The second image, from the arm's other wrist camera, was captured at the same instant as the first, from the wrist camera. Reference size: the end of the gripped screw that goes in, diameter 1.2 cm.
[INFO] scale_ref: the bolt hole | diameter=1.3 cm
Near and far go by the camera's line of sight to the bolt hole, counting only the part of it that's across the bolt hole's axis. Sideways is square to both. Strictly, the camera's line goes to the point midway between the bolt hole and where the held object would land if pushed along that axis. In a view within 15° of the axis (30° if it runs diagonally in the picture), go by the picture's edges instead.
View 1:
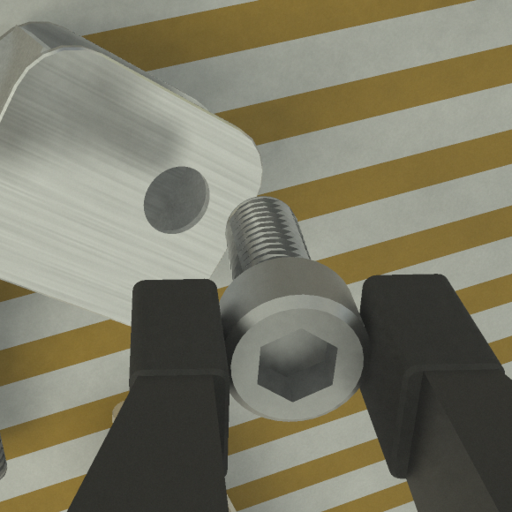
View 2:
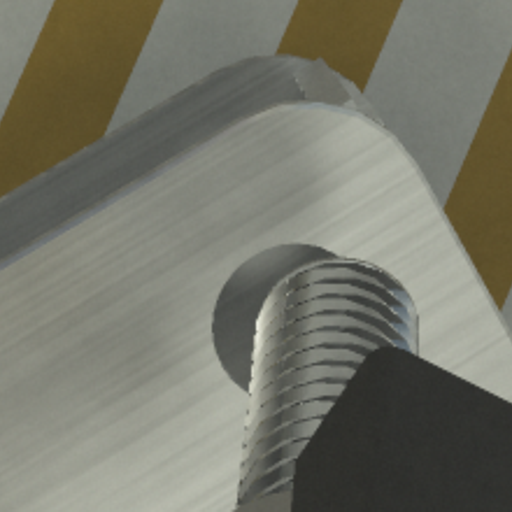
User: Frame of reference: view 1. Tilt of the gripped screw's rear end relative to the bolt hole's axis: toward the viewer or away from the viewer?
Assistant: Toward
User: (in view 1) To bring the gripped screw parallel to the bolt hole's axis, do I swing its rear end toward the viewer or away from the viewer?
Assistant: Away
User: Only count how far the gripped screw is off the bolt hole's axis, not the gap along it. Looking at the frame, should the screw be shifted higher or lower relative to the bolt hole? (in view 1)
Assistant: Lower
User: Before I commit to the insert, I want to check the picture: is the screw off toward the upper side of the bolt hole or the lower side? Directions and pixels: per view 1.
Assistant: It's off toward the upper side in the picture.
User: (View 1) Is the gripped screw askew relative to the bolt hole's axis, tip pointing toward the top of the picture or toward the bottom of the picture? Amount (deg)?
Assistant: 14° up
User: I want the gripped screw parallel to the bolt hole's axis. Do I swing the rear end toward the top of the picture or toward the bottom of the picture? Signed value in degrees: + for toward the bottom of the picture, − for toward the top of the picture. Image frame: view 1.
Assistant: -14
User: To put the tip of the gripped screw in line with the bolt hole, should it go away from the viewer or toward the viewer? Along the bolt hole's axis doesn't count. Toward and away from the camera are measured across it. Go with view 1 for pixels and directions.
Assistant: Toward
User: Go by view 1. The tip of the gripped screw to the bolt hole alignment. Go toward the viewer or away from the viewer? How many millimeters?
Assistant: 2.3 mm toward
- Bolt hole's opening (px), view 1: (177, 200)
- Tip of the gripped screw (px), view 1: (260, 228)
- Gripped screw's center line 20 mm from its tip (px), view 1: (275, 285)
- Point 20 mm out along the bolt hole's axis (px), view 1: (222, 243)
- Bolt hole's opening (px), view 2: (292, 323)
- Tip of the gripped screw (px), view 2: (338, 324)
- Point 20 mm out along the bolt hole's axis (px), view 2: (325, 402)
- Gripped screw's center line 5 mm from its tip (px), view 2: (336, 365)
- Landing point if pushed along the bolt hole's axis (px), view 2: (300, 245)
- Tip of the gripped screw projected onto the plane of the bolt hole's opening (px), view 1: (206, 183)
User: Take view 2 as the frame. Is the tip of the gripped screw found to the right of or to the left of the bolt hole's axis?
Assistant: Right
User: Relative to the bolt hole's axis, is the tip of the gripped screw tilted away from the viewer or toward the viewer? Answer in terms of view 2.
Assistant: Toward
